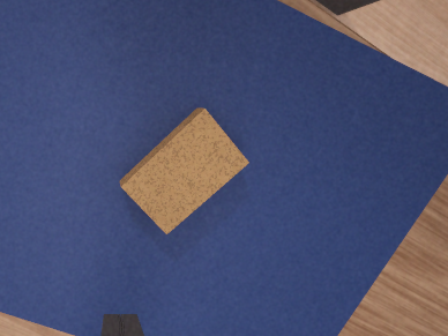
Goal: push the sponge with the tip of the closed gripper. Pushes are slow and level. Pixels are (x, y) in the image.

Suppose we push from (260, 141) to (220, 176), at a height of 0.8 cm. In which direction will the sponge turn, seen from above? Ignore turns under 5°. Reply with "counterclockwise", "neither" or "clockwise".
clockwise
